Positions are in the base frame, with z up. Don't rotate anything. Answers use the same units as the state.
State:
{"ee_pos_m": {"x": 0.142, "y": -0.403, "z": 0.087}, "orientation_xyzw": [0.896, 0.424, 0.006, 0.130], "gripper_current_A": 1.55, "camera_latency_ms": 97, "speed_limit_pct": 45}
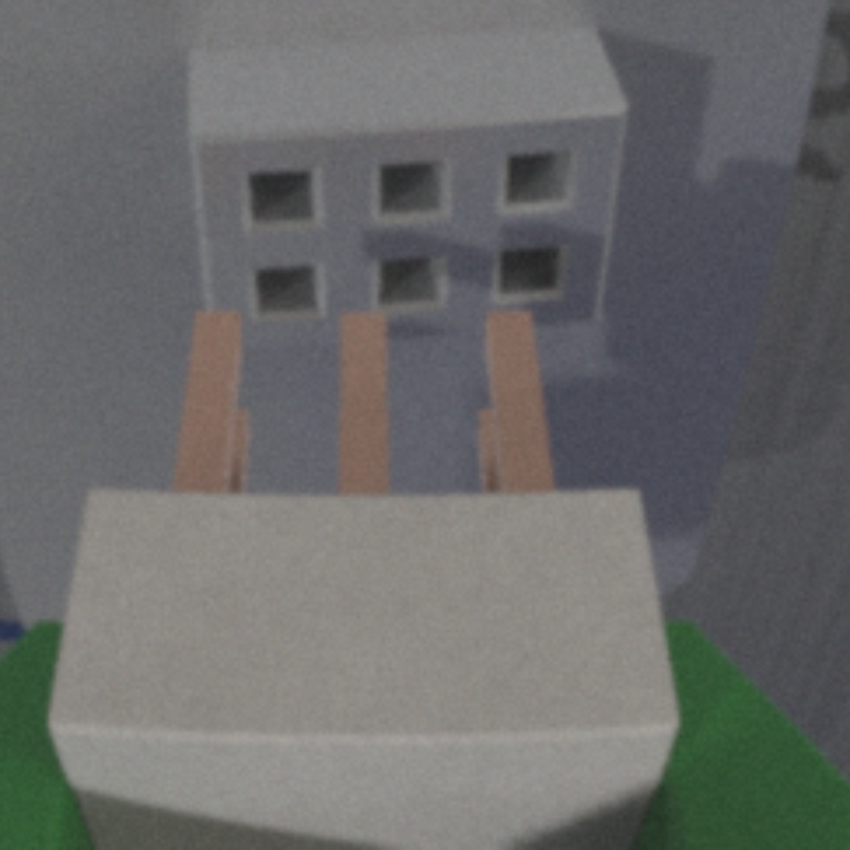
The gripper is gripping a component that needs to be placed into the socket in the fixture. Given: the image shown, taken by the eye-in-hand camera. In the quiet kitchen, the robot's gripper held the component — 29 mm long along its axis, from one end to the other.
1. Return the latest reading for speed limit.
45%
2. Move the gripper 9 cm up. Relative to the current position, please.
{"x": 0.000, "y": 0.000, "z": 0.090}
